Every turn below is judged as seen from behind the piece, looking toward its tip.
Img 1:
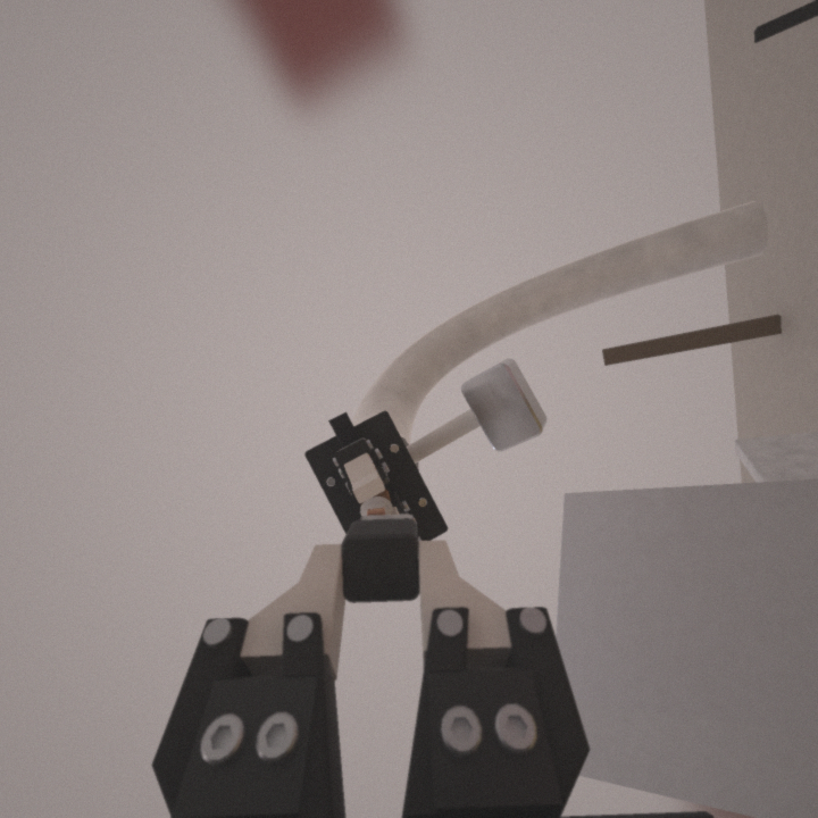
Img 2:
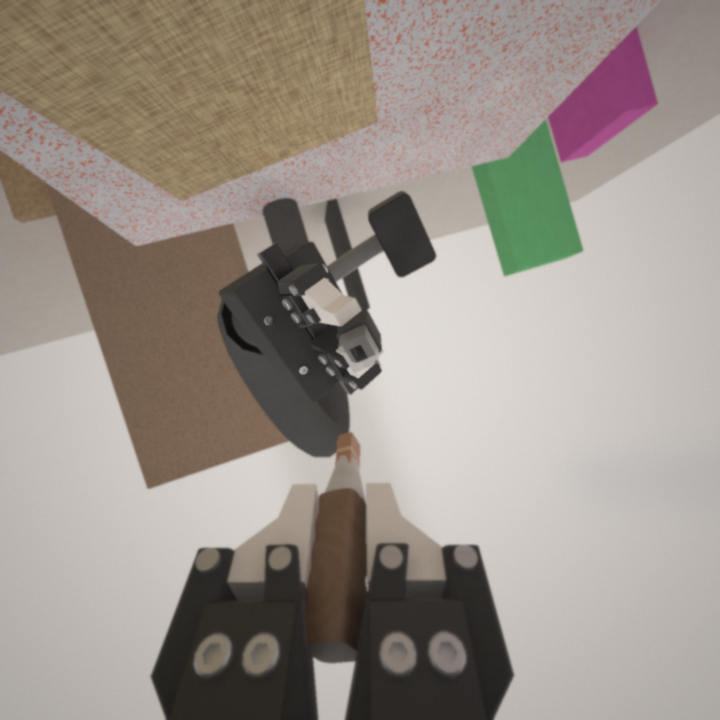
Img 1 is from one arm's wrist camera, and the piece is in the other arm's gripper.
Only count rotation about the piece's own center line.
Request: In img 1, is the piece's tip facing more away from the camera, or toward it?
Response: Toward

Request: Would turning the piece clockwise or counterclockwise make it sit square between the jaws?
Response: Clockwise
